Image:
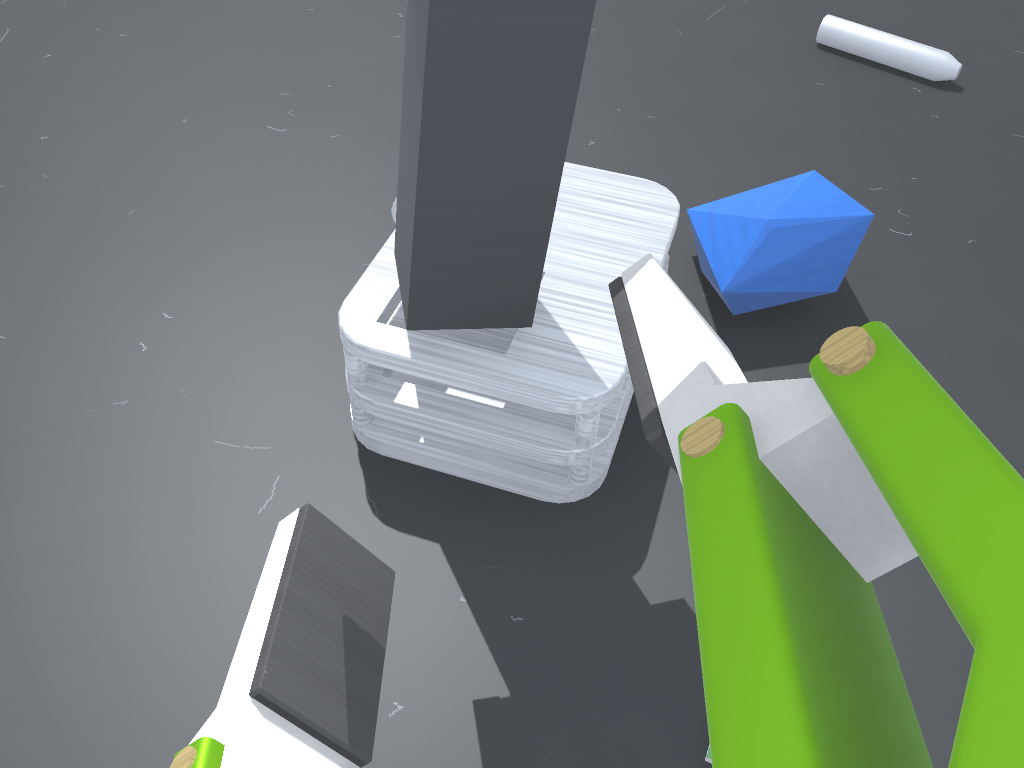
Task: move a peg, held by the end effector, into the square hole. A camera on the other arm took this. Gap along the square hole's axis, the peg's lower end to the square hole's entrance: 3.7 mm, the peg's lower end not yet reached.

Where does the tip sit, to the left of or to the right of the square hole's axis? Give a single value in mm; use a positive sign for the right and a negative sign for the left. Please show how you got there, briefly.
Tip at (460, 288), square hole at (463, 296)
Gap along the axis ≈ 3.7 mm
Pushed straight in, it lands at (460, 301)
Its miss has a component of 2.8 px to the left
Scale that way ≈ 4.31 px/mm
Offset = 2.8 / 4.31 = 0.6 mm
Answer: -0.6
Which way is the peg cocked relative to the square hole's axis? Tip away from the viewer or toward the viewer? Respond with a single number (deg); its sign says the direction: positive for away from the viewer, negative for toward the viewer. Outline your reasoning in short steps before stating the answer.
Tip at (460, 288)
50 mm back along its center line: (485, 83)
If it were straight, that would be at (460, 84)
The difference has a component of 2.7 px away from the viewer
At about 2.56 px/mm, that's 2.7 / 2.56 = 1.1 mm
Its top leans asin(1.1 / 50) = 1° that way, so its tip points toward the viewer
Answer: -1
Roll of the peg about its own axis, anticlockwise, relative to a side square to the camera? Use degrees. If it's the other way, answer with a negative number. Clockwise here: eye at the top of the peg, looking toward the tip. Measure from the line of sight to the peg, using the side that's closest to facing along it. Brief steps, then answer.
Across its tip, its midline runs from (400, 289) to (520, 287)
Square to the camera, that would run from (400, 281) to (521, 296)
So it's rolled about 13° anticlockwise
Answer: 13
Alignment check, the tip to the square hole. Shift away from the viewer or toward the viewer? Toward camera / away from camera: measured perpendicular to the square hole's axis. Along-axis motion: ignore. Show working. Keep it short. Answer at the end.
Tip at (460, 288), square hole at (463, 296)
Gap along the axis ≈ 3.7 mm
Pushed straight in, it lands at (460, 301)
Its miss has a component of 5.2 px toward the viewer
Scale that way ≈ 2.8 px/mm
Offset = 5.2 / 2.8 = 1.9 mm
Answer: away
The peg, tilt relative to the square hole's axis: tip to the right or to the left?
left
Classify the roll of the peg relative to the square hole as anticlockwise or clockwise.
anticlockwise
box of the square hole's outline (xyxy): [375, 244, 545, 354]
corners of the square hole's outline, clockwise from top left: (427, 244), (545, 271), (505, 354), (375, 321)
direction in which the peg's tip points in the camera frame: [-0.13, 0.71, 0.69]
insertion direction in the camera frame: [-0.04, 0.70, 0.72]
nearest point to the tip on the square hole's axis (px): (463, 283)
